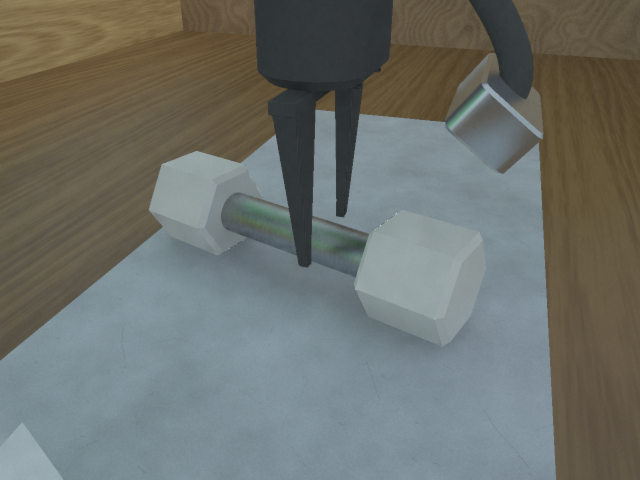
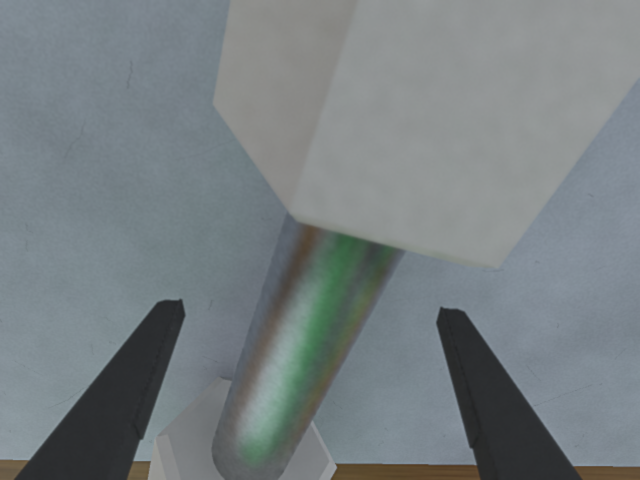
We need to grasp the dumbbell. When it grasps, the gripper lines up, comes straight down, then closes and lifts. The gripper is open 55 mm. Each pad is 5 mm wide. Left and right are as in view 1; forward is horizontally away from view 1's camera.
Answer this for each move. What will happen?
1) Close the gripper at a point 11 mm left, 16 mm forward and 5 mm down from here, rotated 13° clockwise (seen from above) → It's held firmly, and lifts cleanly.
